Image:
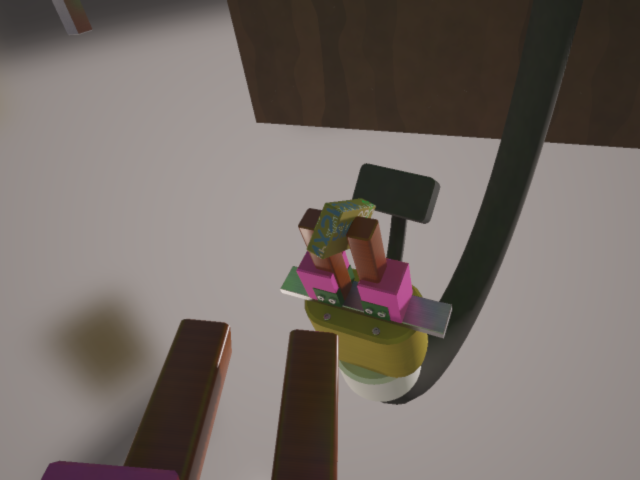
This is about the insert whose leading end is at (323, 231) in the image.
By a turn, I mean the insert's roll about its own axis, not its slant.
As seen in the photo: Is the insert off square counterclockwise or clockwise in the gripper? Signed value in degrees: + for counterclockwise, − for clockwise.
-17
